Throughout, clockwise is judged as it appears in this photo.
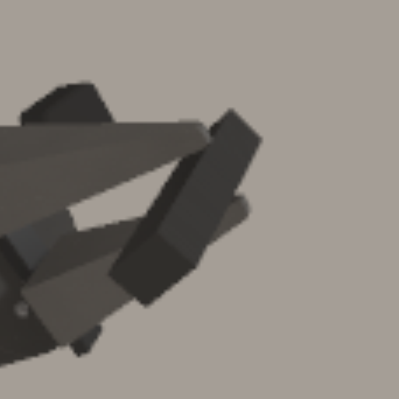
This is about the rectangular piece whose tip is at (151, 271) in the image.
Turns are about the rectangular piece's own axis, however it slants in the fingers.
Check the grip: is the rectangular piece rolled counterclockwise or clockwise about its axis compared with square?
Counterclockwise

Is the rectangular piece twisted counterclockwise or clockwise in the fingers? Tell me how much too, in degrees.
20 degrees counterclockwise

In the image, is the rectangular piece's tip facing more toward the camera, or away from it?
Toward
